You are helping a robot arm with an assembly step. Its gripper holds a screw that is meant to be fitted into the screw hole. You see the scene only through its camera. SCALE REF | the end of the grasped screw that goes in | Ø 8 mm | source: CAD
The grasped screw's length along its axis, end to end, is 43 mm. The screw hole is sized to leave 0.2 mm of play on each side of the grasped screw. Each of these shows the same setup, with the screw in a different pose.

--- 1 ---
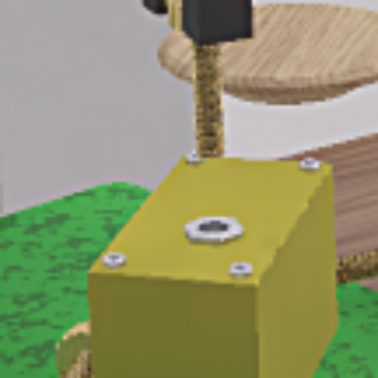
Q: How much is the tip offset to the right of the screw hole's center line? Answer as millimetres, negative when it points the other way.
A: 0.0
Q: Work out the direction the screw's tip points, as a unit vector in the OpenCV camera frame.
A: [0.03, 0.98, 0.20]

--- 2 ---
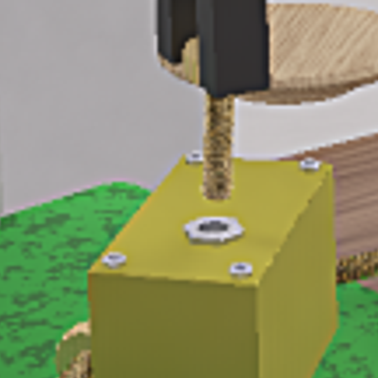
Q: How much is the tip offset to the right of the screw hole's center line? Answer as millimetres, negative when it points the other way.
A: 1.3
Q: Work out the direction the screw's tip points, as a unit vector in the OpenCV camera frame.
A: [-0.04, 0.93, 0.35]

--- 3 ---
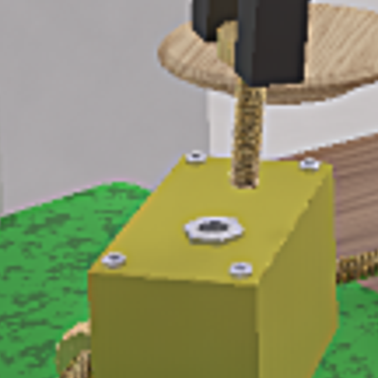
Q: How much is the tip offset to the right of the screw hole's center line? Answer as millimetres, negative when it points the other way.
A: 8.5
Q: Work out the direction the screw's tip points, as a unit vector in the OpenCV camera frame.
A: [-0.07, 0.96, 0.27]

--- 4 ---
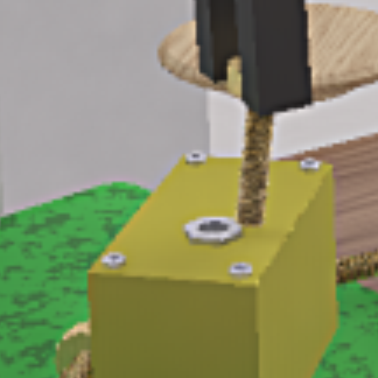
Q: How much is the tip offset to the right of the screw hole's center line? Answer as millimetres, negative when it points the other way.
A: 9.6
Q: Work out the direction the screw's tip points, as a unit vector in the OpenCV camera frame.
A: [-0.10, 0.98, 0.15]

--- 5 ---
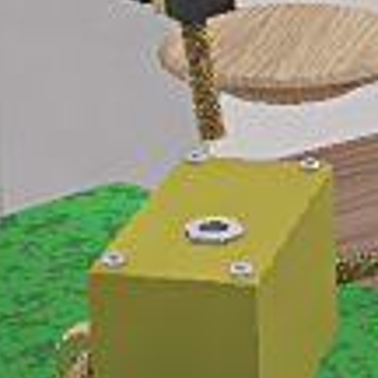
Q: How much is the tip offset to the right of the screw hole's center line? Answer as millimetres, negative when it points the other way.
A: 0.8
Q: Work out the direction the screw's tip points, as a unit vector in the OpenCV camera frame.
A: [0.16, 0.98, 0.15]
